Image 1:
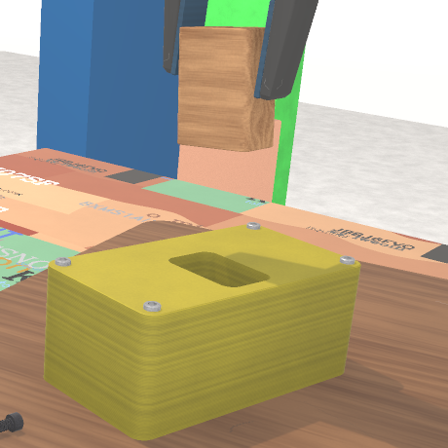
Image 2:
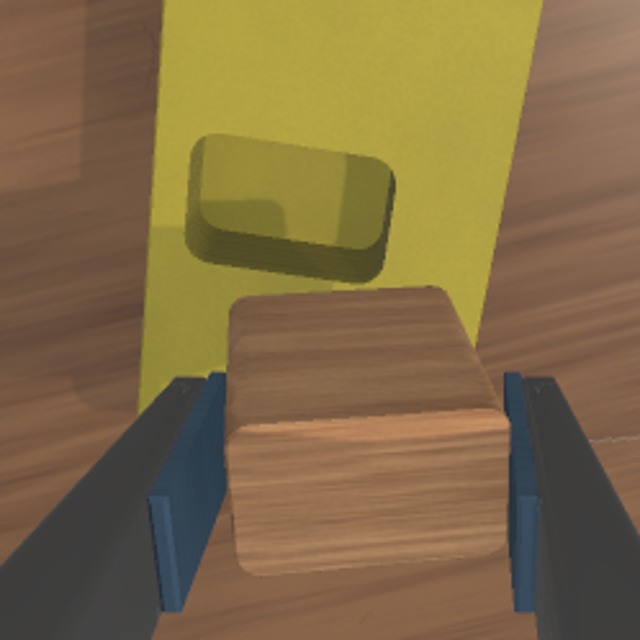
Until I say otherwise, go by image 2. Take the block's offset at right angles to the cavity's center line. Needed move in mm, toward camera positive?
7.9 mm
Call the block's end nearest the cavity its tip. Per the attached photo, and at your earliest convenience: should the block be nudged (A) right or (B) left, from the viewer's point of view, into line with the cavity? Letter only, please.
B
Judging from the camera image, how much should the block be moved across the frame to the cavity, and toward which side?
11.0 mm toward the left
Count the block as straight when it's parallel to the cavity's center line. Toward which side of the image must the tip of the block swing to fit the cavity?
Right
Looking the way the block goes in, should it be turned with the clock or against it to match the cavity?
With it
